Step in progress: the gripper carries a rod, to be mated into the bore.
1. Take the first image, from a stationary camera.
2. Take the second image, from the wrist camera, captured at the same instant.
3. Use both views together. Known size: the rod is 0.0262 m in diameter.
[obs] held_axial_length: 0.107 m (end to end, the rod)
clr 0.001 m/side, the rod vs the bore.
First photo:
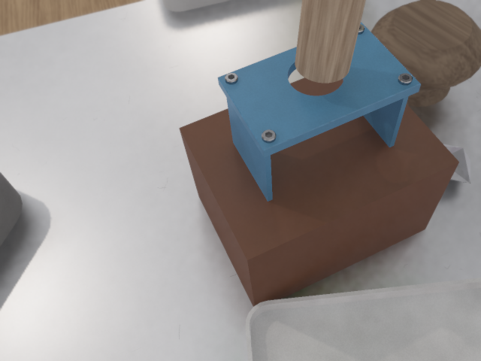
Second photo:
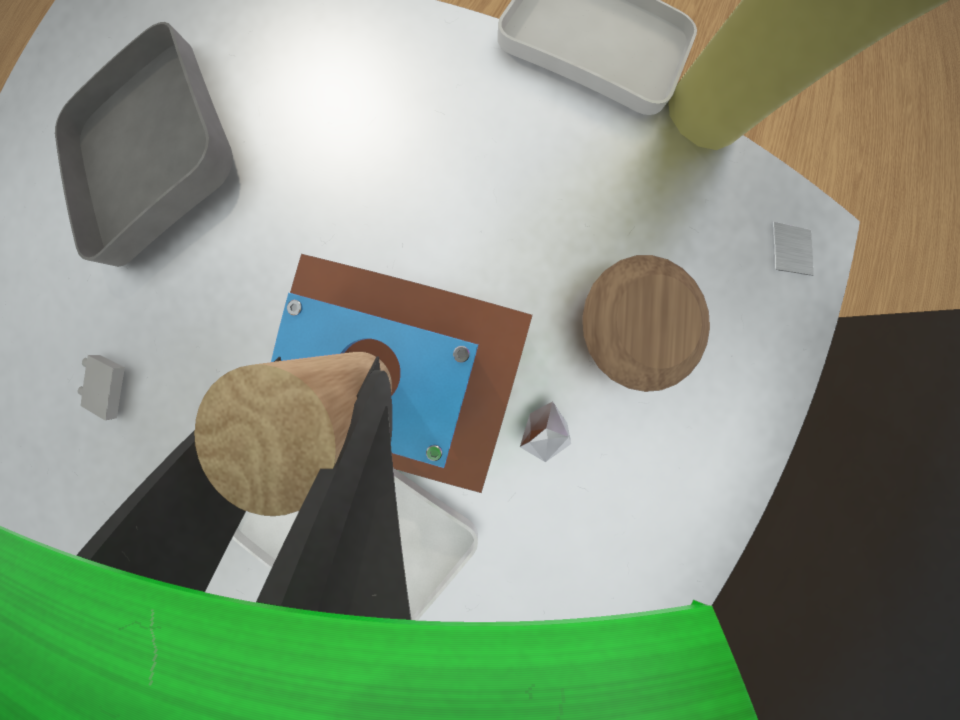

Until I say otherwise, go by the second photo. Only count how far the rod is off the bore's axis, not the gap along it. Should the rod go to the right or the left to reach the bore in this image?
The right
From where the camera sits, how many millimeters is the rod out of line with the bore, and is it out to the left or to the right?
0.8 mm, to the left
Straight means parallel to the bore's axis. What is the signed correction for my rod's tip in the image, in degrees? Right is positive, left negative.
6°
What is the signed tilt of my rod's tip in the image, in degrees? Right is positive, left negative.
-6°
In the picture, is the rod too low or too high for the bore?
It's too low in the picture.
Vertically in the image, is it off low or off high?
Low
